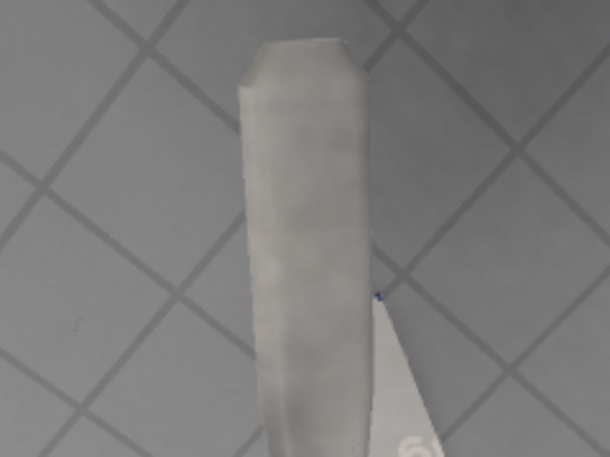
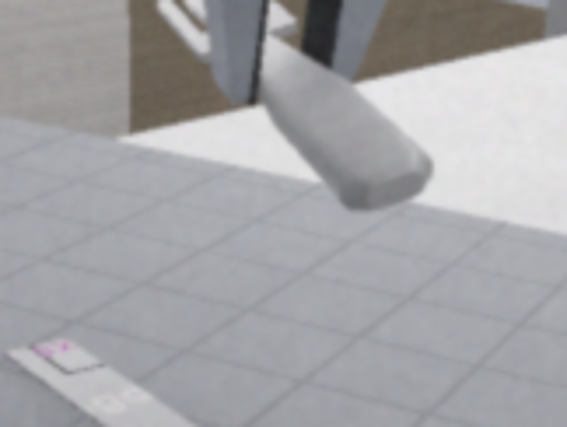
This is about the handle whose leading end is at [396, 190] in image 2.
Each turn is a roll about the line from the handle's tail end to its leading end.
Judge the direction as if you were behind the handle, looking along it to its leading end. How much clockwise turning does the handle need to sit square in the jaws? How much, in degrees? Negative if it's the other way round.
-23
